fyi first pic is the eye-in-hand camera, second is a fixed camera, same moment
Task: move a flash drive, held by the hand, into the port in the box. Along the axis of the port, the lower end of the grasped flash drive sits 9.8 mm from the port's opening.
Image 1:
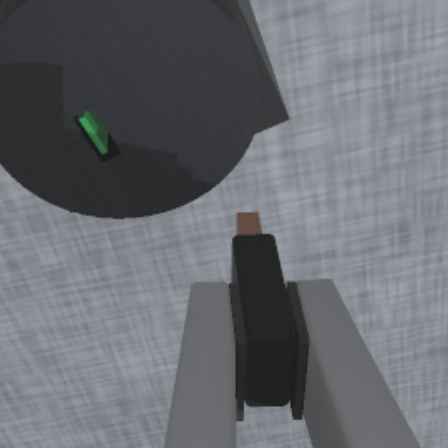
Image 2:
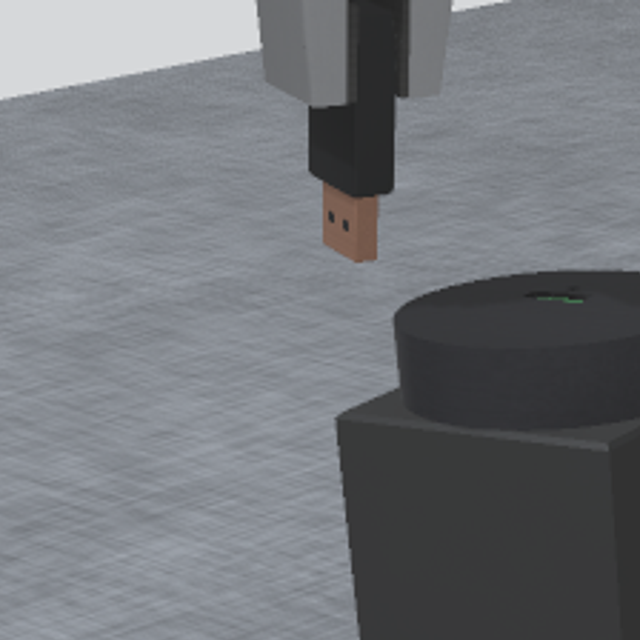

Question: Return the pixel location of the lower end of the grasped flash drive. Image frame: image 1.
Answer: (246, 235)
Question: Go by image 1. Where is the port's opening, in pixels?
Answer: (97, 136)
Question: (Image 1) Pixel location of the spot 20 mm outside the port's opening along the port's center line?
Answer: (97, 197)
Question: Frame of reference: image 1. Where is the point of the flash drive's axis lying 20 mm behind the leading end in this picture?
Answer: (256, 293)
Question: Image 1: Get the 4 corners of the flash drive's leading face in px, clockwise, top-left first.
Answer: (236, 211), (258, 211), (256, 258), (235, 259)
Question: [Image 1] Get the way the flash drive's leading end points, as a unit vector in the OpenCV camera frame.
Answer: [-0.02, -0.54, 0.84]
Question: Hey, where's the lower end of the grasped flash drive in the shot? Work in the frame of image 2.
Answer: (349, 252)
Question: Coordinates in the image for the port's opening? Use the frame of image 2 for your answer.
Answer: (557, 296)
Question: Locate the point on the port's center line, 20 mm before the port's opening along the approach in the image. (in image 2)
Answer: (549, 180)
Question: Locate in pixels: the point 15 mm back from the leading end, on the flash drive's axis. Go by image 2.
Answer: (350, 166)
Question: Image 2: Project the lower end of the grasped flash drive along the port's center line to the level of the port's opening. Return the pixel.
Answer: (355, 307)
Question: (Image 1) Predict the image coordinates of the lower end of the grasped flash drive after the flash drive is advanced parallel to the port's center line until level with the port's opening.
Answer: (240, 206)
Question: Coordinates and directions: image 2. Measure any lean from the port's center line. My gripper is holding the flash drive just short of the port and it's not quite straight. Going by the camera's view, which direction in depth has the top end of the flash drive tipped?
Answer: Toward the camera
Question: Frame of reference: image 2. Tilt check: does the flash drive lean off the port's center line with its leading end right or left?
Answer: Left
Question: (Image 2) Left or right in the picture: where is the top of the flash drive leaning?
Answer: Right
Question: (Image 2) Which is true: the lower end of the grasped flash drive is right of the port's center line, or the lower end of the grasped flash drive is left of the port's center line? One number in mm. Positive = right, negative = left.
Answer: -36
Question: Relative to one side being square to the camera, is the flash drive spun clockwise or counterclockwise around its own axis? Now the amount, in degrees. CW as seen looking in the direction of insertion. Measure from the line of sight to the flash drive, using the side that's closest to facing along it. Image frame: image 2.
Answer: 30° counterclockwise
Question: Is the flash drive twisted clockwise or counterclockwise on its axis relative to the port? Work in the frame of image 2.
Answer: Clockwise
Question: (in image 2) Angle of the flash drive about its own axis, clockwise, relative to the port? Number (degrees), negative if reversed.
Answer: 24
